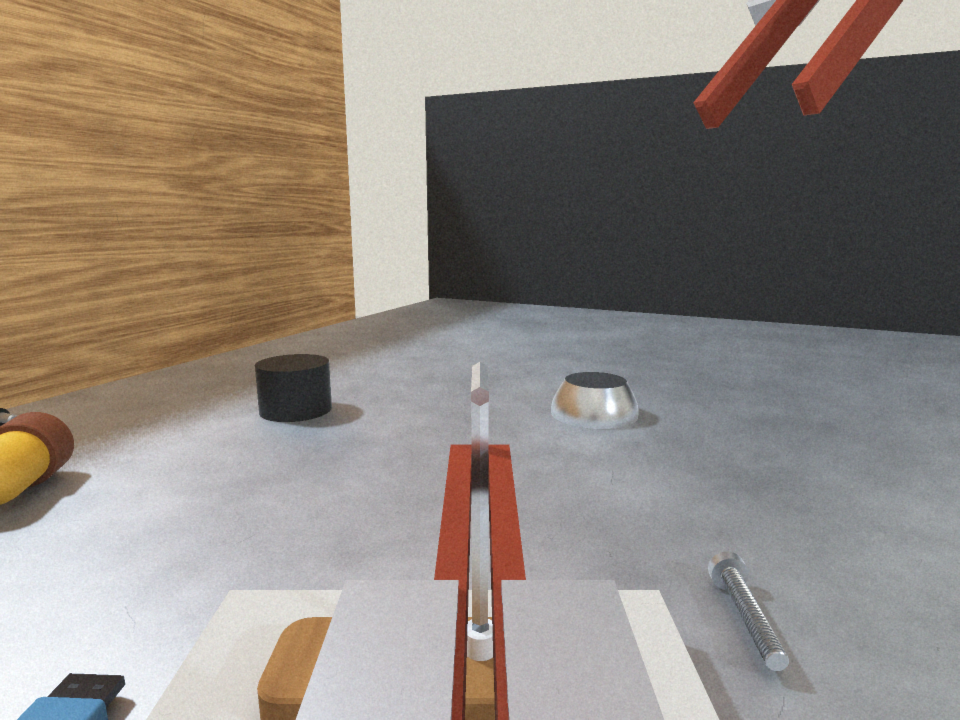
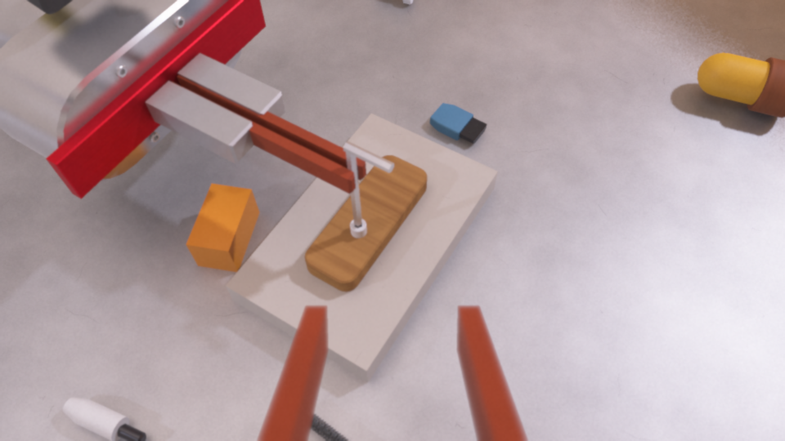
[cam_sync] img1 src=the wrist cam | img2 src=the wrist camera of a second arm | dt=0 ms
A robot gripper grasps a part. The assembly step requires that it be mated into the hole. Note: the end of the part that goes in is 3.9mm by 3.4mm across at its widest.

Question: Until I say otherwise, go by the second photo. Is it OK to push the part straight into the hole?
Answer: Yes. It's lined up and straight, so slide it straight in.
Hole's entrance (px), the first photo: [480, 626]
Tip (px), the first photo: [480, 620]
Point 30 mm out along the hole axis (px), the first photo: [480, 499]
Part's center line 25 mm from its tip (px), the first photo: [480, 515]
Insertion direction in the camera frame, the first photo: [0.00, 0.97, 0.24]
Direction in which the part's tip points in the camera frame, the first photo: [0.00, 0.97, 0.24]
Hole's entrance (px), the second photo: [358, 224]
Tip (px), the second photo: [358, 222]
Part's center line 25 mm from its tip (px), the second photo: [354, 189]
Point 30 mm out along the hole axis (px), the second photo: [353, 184]
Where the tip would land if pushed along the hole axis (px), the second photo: [358, 224]
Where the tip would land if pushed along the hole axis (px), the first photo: [480, 626]
